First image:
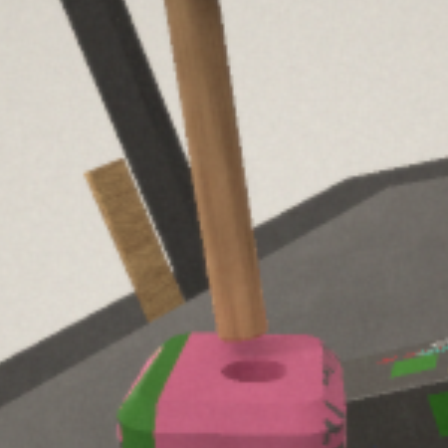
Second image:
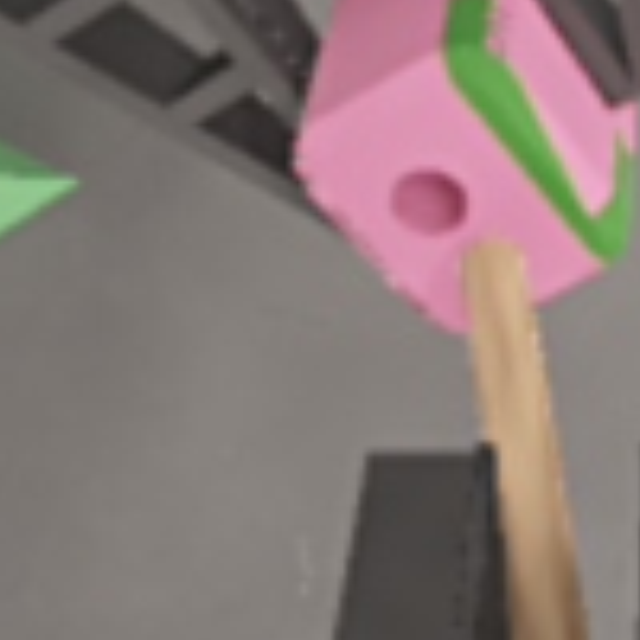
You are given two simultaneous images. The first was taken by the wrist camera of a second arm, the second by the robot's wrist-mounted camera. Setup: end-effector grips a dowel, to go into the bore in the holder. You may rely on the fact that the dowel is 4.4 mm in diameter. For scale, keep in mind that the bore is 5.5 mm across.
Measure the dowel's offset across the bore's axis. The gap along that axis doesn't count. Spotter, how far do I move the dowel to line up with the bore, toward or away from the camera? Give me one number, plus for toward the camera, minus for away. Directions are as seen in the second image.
+3 mm
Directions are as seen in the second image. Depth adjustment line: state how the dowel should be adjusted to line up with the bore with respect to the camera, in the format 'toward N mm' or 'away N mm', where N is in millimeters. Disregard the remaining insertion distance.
toward 3 mm
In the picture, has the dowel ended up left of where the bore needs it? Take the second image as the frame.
No
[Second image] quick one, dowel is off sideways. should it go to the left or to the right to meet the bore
to the left
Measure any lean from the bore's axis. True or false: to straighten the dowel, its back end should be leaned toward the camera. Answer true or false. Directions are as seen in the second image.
false
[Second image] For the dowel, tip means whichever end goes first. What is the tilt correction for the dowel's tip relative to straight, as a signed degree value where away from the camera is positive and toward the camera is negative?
-2.3°
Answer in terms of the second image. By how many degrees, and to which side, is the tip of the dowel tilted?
9.1° to the left
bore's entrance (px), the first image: [255, 370]
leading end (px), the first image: [243, 336]
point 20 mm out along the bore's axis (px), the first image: [252, 115]
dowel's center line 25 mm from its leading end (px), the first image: [197, 37]
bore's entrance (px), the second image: [429, 203]
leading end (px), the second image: [490, 258]
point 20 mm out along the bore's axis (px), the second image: [397, 388]
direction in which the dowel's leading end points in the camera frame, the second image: [-0.16, -0.64, 0.75]
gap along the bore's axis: 1 mm
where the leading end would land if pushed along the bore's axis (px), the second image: [491, 248]
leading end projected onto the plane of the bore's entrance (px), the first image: [243, 349]
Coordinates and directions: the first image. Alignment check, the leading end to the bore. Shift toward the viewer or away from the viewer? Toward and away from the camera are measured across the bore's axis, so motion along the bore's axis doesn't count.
toward
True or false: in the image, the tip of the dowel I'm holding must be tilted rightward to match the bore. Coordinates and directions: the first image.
False
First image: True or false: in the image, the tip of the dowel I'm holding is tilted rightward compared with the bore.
True
